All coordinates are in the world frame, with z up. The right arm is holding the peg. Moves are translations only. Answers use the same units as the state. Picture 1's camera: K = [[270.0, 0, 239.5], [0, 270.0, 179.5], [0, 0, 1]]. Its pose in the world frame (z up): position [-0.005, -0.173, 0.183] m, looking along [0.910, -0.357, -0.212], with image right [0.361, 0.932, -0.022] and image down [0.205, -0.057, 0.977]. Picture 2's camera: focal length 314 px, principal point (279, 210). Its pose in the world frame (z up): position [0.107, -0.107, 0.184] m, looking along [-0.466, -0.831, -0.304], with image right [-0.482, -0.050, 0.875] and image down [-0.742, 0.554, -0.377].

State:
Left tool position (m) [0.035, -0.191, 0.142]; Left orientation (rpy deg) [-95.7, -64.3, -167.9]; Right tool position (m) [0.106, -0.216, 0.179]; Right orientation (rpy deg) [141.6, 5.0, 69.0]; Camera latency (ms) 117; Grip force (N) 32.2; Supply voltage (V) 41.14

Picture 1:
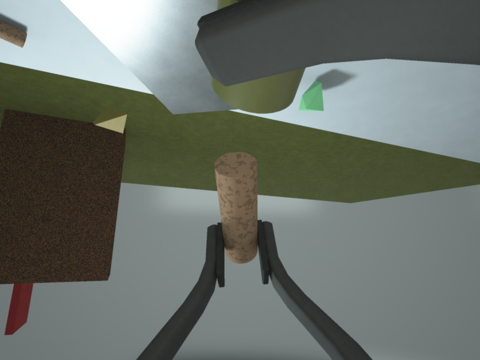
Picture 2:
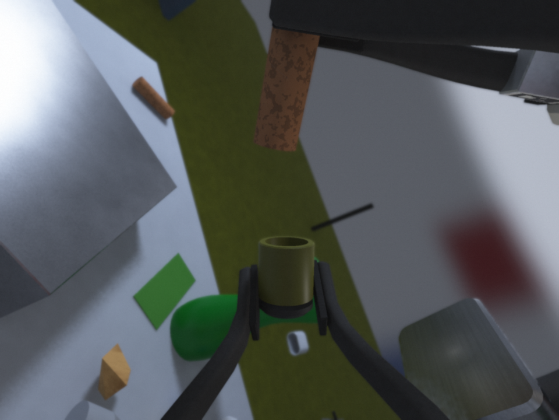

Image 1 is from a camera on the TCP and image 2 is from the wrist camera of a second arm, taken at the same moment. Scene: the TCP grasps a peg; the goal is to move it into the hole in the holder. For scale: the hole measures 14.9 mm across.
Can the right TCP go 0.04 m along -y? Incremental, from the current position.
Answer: [0.000, -0.040, 0.000]

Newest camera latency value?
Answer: 117 ms
